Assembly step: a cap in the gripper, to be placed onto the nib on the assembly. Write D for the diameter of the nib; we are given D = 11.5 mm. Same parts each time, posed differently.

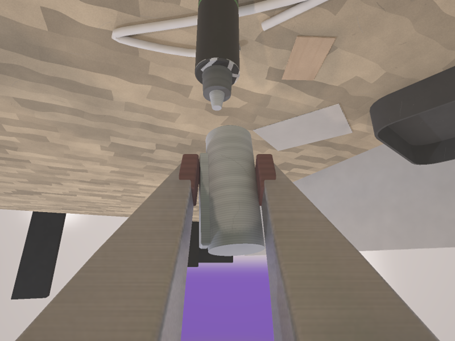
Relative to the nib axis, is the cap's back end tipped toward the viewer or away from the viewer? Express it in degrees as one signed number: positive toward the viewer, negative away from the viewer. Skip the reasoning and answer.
+9

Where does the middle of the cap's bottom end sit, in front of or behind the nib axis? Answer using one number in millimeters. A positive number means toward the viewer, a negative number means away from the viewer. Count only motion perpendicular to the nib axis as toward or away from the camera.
-1

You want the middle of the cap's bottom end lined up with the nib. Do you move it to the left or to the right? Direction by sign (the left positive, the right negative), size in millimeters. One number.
+4

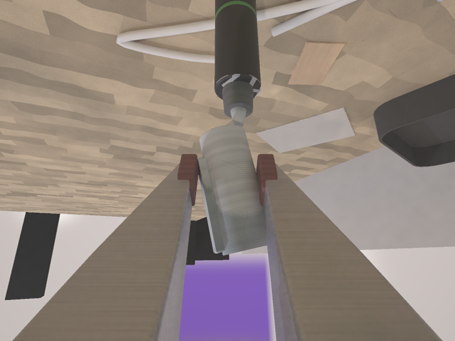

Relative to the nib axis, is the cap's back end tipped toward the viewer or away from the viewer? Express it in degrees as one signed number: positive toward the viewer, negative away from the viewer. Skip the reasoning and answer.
-1

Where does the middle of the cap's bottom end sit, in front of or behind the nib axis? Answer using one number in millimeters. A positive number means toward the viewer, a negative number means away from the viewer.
0

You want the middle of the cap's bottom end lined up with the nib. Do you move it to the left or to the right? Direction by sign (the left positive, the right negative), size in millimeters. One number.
-6

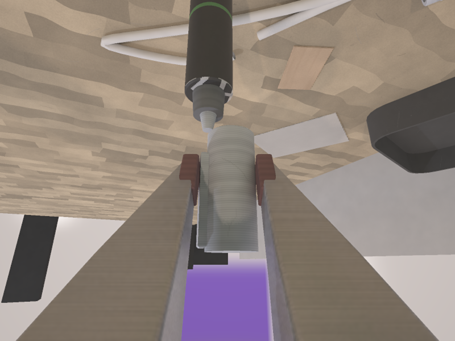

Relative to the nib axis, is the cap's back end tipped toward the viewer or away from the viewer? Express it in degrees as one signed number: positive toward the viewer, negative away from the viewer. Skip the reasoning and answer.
0

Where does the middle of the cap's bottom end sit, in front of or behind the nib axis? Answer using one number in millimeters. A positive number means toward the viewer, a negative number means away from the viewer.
-2

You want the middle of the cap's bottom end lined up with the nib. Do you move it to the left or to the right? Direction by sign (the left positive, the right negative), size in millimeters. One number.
+8

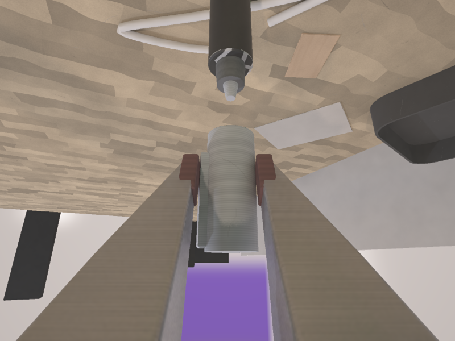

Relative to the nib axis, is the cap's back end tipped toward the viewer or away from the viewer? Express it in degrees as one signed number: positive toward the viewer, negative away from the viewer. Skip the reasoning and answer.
0

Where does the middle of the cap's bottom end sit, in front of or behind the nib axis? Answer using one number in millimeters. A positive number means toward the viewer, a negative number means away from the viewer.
0

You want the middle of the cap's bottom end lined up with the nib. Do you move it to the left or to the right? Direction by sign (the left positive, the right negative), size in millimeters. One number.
0
